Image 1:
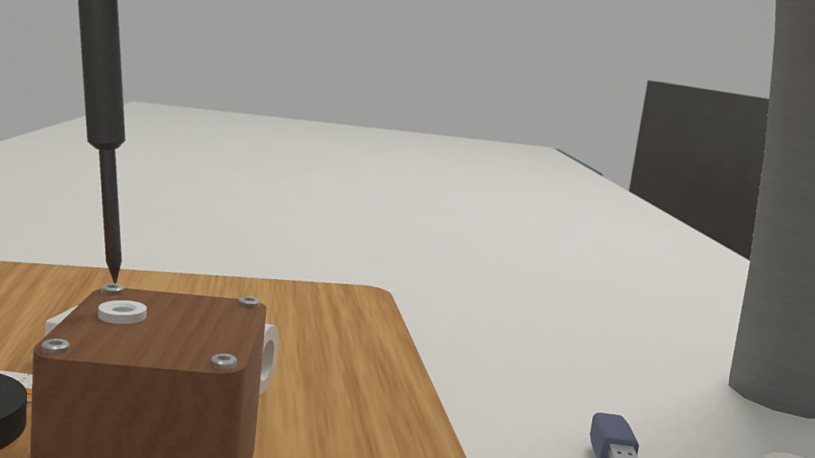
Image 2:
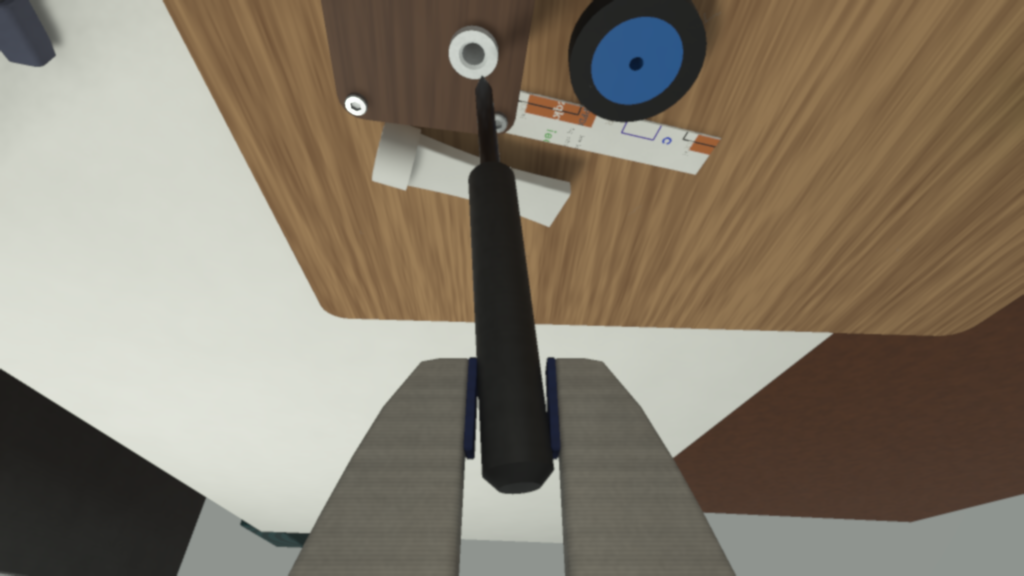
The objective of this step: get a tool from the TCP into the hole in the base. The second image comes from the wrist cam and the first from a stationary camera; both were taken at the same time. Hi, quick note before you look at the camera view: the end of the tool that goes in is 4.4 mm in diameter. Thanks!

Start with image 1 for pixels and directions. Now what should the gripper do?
Tilt the tool's rear end 6° right, pivoting on its tip. Shift the tool 2 mm right and 3 mm toward the camera. Then guide it straight in.
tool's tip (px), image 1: [115, 283]
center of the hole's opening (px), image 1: [122, 307]
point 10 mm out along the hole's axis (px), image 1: [124, 273]
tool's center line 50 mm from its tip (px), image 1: [104, 104]
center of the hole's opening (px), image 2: [473, 55]
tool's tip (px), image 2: [482, 76]
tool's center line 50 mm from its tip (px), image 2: [494, 213]
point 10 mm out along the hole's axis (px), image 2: [470, 76]
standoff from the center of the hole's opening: 6 mm
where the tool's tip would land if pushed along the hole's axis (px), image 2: [483, 64]
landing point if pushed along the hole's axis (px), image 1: [114, 304]
